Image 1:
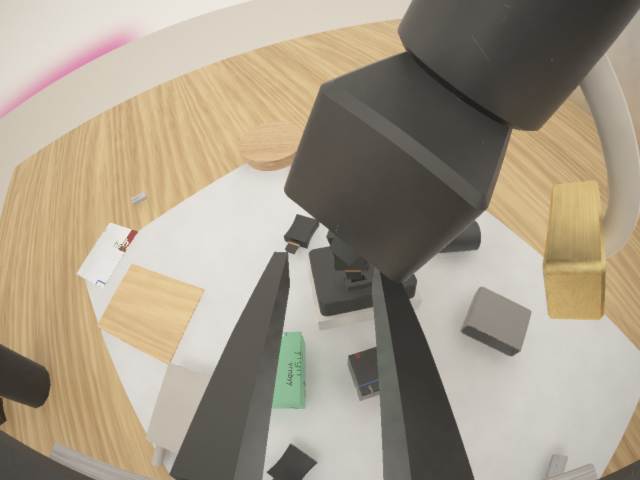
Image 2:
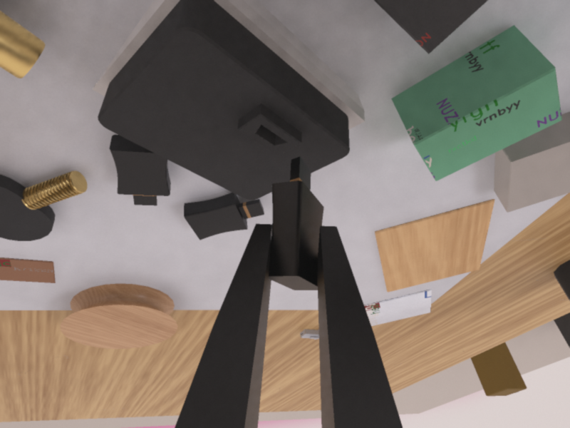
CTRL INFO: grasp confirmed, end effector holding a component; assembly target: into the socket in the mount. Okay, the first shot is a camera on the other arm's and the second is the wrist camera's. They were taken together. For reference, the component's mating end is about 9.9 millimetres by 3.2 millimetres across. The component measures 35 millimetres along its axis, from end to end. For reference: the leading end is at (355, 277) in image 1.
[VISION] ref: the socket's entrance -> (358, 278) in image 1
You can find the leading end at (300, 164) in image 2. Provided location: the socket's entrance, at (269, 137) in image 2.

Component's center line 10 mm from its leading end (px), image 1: (352, 266)
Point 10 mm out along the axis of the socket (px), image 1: (358, 268)
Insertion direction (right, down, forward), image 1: [0.10, 0.74, 0.66]
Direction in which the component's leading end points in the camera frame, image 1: [0.21, 0.78, 0.59]
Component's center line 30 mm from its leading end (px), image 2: (296, 264)
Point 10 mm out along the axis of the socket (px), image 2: (267, 163)
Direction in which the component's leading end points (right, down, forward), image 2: [0.05, -0.94, 0.33]
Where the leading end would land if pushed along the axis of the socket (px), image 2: (301, 130)
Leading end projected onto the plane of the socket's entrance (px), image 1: (355, 290)
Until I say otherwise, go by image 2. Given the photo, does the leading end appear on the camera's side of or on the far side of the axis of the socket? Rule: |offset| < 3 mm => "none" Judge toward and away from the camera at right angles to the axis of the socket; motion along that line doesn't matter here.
Camera's side
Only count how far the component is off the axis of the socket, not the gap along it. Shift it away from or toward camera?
Away
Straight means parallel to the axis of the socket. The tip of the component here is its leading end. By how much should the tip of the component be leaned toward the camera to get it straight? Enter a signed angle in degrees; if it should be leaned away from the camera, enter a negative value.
-8°
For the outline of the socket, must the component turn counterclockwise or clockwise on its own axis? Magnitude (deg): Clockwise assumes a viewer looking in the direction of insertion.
Counterclockwise, 23 degrees
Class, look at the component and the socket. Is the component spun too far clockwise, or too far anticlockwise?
clockwise
